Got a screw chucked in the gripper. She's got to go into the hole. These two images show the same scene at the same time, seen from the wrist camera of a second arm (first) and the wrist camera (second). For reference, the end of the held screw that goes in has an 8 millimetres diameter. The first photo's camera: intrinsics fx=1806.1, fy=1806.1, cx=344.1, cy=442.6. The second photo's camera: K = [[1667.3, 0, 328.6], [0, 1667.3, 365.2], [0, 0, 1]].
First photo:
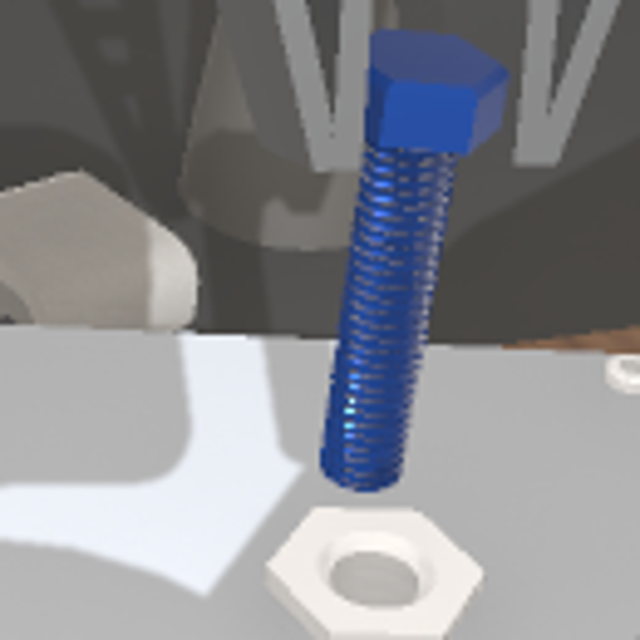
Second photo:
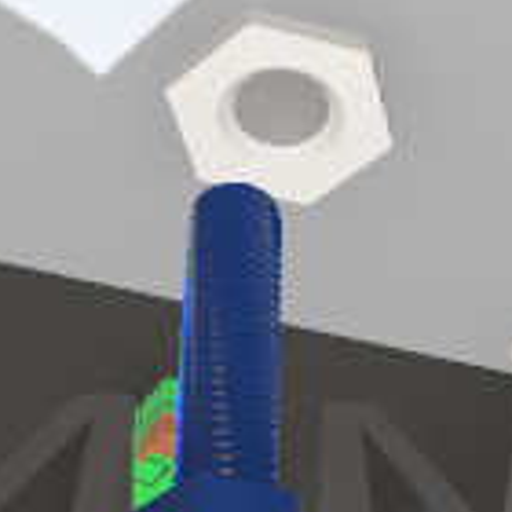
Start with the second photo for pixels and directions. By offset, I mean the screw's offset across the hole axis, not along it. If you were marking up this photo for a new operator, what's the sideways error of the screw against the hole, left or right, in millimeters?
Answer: Left, 3.5 mm
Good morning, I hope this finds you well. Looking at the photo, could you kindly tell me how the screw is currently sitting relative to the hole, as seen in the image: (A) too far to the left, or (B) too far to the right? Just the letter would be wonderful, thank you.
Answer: A
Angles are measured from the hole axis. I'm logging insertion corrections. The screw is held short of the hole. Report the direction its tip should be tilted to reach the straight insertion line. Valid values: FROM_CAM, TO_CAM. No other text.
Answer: TO_CAM
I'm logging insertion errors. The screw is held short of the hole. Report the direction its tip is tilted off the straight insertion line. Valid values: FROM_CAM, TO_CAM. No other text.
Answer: FROM_CAM
